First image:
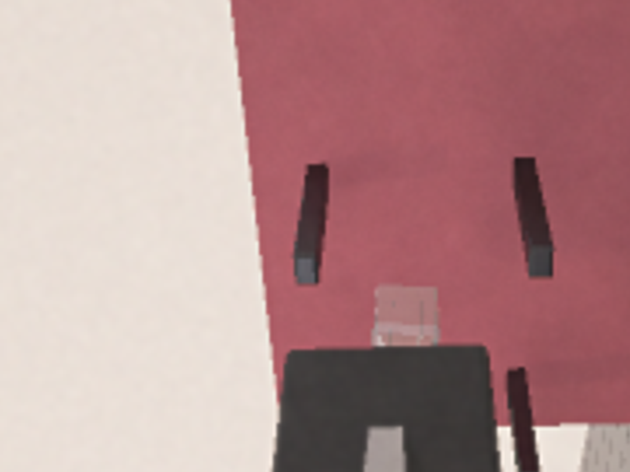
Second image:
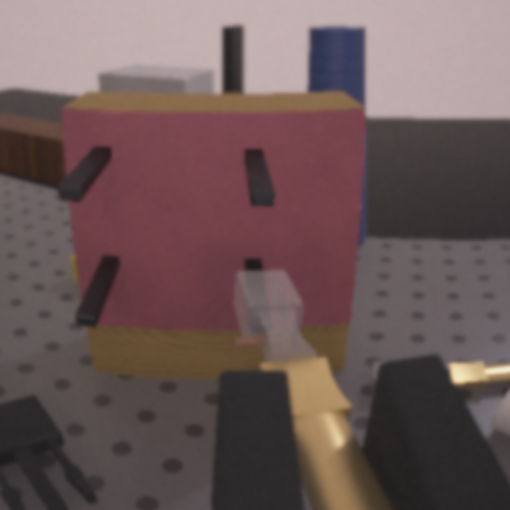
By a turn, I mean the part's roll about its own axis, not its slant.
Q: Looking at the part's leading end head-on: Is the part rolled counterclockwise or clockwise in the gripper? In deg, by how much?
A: counterclockwise, 4.0 deg
